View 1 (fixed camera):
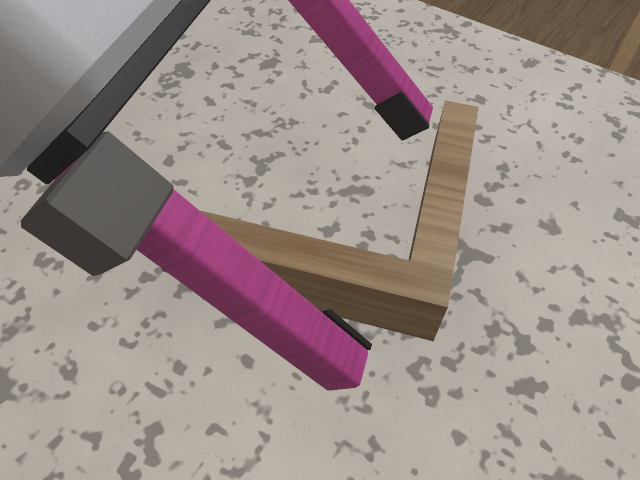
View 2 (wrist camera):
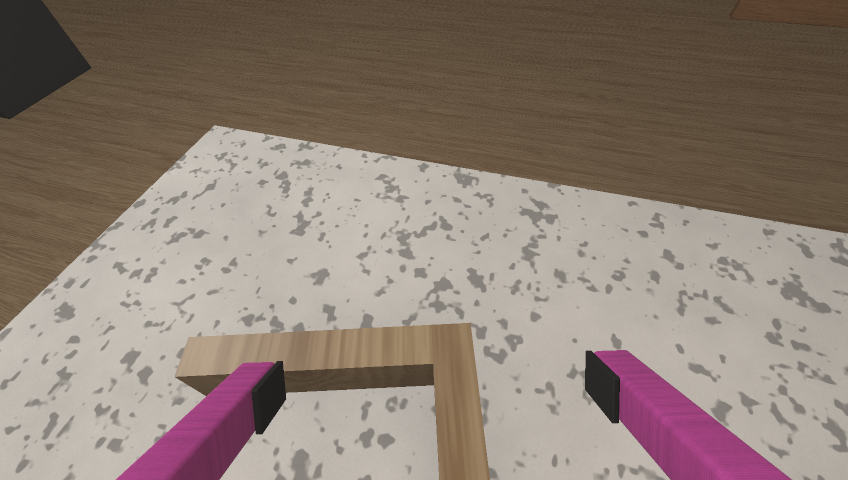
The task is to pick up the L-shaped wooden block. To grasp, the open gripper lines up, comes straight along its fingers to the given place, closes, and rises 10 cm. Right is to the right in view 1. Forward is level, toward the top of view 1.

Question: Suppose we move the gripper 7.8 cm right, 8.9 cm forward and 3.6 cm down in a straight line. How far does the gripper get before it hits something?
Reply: About 4.8 cm
